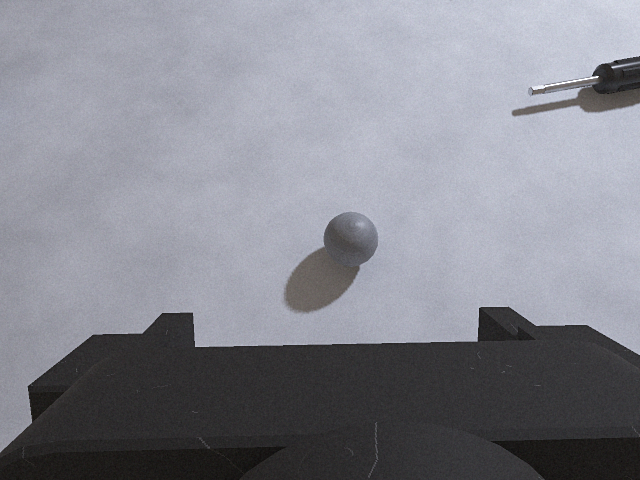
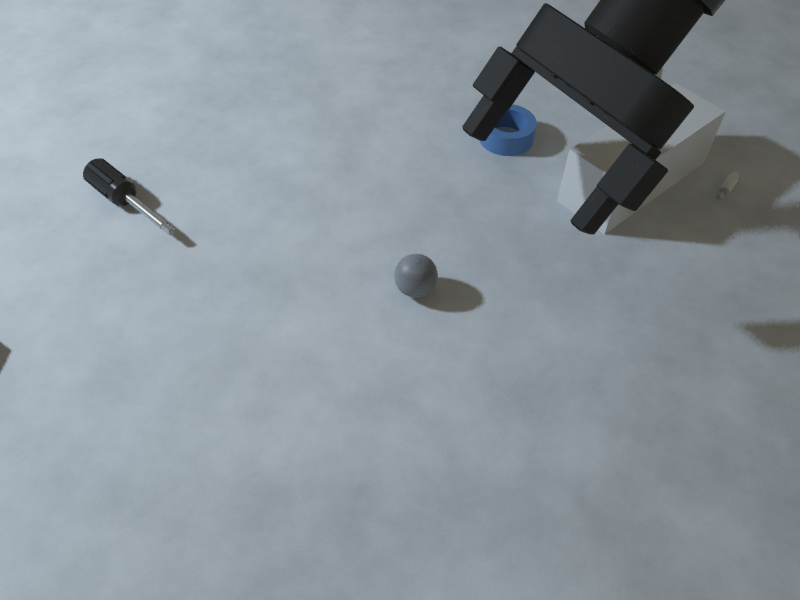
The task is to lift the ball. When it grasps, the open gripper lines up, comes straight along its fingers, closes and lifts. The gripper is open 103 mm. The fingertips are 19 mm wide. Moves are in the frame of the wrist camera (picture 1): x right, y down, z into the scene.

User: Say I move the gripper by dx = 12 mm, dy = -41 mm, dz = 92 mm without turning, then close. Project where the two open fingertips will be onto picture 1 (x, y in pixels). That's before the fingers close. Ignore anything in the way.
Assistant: (261, 228) and (440, 225)

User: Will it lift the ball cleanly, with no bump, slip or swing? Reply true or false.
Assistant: true

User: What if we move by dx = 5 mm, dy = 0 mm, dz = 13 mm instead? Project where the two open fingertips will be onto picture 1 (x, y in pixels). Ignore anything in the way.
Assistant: (217, 328) and (477, 323)

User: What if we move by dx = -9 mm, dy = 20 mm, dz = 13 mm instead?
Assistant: (182, 380) and (442, 374)
